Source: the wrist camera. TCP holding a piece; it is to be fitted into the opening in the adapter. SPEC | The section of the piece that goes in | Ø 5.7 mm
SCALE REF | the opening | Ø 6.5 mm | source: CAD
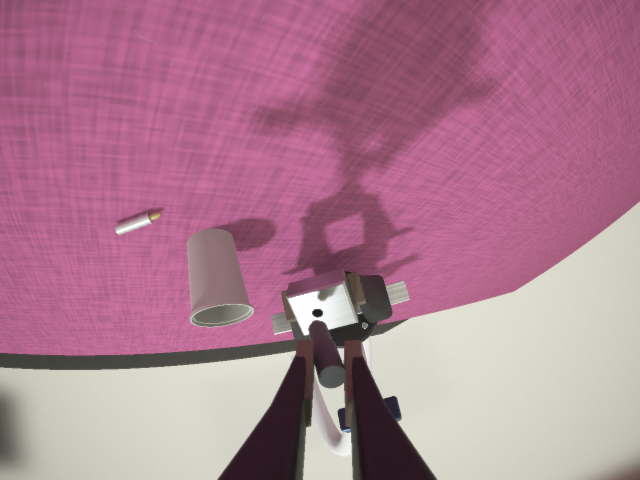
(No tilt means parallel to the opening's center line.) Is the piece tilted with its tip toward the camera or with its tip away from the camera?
It's tilted 10° with its tip away from the camera.
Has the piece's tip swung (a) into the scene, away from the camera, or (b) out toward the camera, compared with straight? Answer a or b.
a
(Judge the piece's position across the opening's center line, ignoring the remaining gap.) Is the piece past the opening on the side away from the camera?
No
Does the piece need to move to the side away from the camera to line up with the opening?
Yes
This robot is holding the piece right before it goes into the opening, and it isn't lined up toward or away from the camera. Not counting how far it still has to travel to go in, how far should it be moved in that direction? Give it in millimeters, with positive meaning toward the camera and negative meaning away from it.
-1 mm
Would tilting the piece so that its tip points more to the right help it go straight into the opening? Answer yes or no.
yes
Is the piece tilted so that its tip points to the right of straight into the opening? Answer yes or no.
no
